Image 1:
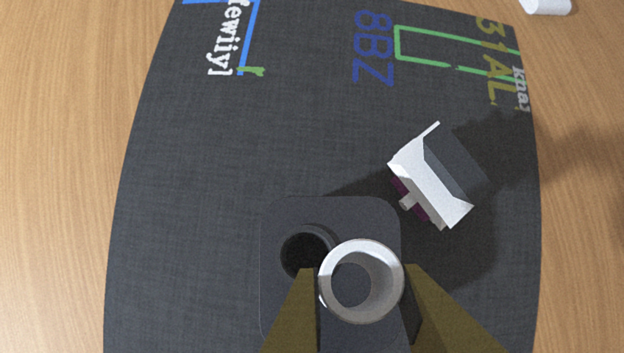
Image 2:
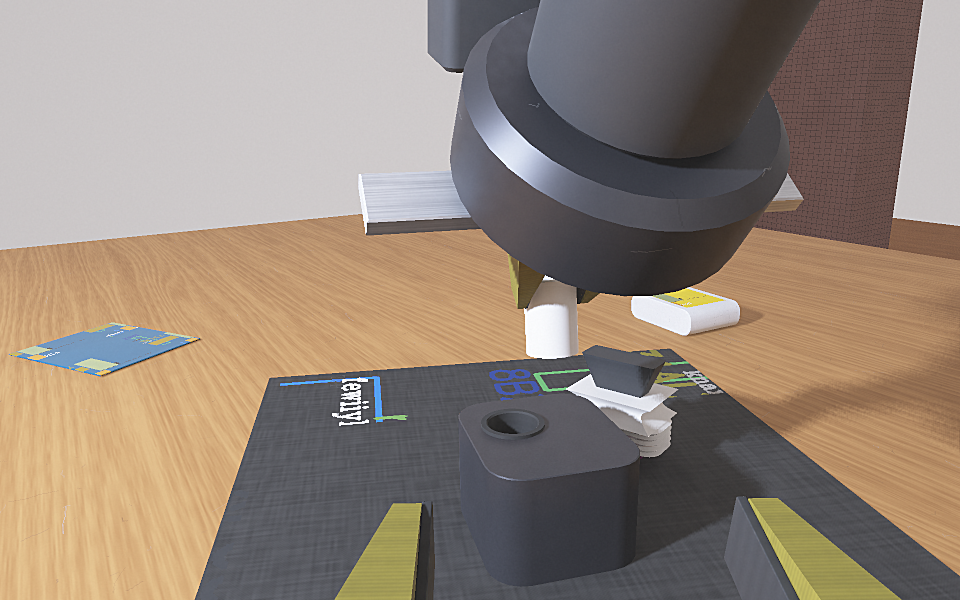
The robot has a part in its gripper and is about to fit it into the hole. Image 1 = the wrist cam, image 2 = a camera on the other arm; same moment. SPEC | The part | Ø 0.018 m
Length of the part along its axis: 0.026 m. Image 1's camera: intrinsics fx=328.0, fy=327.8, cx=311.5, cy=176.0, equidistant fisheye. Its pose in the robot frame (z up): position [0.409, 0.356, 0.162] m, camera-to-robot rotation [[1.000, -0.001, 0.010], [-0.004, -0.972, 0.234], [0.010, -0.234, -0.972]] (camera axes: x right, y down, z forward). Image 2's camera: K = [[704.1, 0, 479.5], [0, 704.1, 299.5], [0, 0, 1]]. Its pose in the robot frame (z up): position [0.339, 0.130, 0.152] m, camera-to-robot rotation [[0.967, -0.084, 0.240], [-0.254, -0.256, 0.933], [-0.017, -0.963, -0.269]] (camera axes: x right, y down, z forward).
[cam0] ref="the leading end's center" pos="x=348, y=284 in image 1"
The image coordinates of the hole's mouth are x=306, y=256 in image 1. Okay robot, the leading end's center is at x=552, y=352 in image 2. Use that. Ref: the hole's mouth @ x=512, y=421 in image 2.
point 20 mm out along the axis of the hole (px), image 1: x=305, y=256
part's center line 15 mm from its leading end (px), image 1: x=355, y=283
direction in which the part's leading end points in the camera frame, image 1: [0.00, 0.35, 0.94]
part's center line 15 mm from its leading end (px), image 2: x=550, y=309
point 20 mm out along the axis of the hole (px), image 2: x=512, y=370
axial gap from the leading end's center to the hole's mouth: 28 mm
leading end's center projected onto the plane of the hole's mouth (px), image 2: x=551, y=427
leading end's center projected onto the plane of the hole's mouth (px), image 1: x=339, y=277
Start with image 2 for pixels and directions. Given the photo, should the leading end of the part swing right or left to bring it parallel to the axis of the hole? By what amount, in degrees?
left, 2.8°
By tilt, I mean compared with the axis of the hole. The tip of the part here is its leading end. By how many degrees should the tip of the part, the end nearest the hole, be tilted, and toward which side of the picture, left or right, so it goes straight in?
2.8° to the left
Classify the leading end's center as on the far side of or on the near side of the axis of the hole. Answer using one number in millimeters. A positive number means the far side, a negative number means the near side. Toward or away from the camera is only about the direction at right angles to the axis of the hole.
-4
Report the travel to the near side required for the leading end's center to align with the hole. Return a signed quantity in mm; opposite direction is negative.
-4
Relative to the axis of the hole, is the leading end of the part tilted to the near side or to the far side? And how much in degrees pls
near side, 6.4°
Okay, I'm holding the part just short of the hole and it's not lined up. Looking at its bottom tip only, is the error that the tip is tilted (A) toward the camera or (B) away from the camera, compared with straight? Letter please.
A
